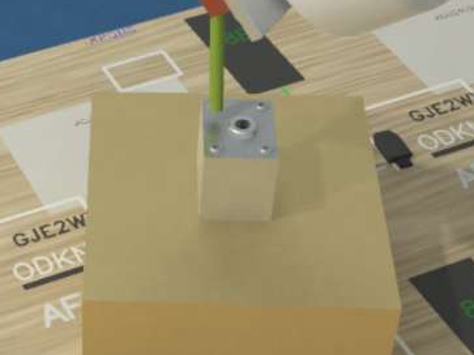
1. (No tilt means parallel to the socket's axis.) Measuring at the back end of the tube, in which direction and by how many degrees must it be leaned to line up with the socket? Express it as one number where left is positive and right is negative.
-4°

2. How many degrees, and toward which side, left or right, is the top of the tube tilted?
4 degrees, left

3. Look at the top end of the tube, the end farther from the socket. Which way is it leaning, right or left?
Left

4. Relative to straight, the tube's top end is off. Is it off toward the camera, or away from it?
away

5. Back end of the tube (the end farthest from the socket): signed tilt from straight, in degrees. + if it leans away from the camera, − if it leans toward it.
13°

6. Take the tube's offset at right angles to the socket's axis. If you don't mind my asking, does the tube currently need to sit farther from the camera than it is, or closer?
closer

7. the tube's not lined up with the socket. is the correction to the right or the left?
to the right
